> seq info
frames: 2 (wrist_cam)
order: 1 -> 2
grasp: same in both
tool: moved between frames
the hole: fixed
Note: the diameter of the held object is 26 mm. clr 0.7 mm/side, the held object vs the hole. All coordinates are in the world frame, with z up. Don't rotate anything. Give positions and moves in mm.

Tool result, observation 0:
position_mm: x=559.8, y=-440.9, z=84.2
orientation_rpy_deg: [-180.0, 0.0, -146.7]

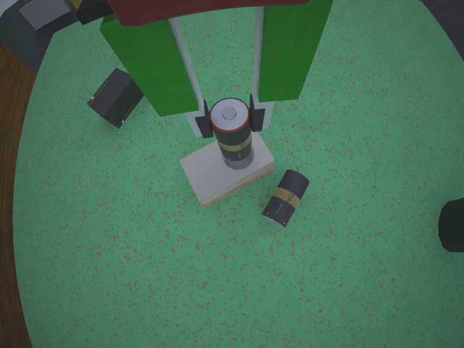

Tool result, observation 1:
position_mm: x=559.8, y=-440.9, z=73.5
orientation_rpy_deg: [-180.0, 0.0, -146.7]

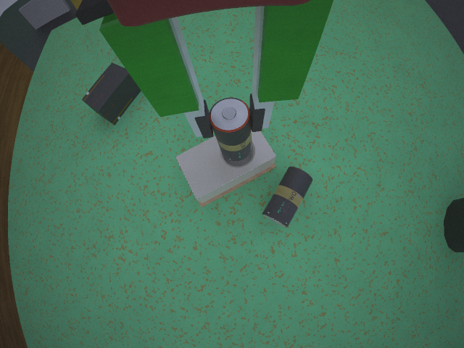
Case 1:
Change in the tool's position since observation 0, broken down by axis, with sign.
x=0.0, y=0.0, z=-10.7

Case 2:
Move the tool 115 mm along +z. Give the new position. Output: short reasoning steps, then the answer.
Now at x=559.8, y=-440.9, z=73.5
Move by x=0.0, y=0.0, z=115.0
x: 559.8 + 0.0 = 559.8
y: -440.9 + 0.0 = -440.9
z: 73.5 + 115.0 = 188.5
Final answer: x=559.8, y=-440.9, z=188.5

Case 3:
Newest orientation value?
[-180.0, 0.0, -146.7]
